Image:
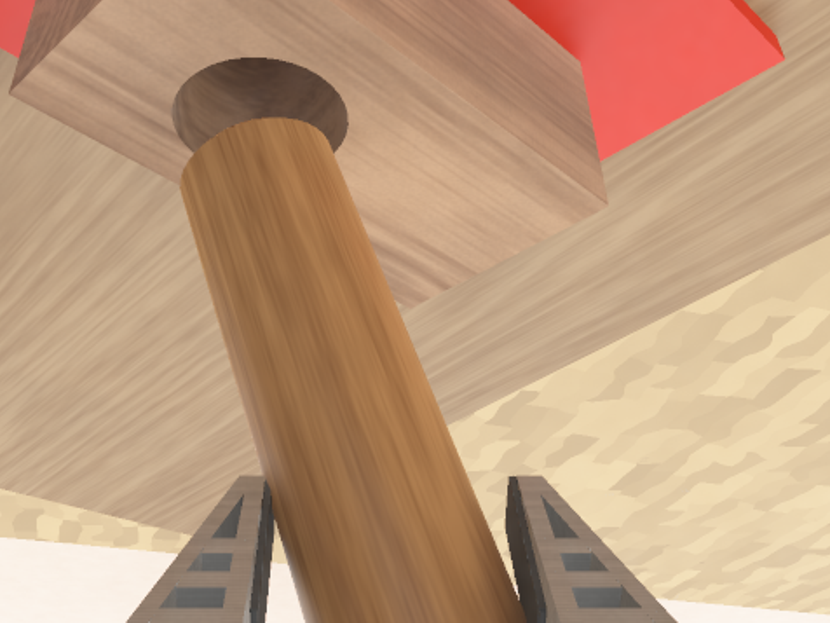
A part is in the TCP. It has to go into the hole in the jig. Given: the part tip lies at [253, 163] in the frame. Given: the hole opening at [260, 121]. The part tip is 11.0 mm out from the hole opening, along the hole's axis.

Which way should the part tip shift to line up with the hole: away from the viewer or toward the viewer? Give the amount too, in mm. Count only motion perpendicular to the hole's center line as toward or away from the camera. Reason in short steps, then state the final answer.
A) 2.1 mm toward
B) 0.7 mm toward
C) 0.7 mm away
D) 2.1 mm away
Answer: Leading end at [253, 163], hole at [260, 121]
Gap along the axis ≈ 11.0 mm
Pushed straight in, it lands at [257, 112]
Its miss has a component of 8.7 px toward the viewer
Scale that way ≈ 4.07 px/mm
Offset = 8.7 / 4.07 = 2.1 mm
Answer: D

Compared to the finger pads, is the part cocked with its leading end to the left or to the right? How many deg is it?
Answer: left, 18°

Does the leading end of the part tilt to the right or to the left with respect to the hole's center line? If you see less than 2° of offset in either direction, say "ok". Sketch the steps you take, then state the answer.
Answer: Leading end at [253, 163]
50 mm back along its center line: [353, 448]
If it were straight, that would be at [230, 464]
The difference has a component of 121.9 px to the right
At about 7.76 px/mm, that's 121.9 / 7.76 = 15.7 mm
Its back end leans asin(15.7 / 50) = 18° that way, so its leading end points to the left
Answer: left

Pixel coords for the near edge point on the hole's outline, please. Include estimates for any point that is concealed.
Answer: [265, 57]

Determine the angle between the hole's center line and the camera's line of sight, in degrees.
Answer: 48°

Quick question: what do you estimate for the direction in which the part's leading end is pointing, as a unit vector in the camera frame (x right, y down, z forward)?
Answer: [-0.31, -0.76, 0.57]
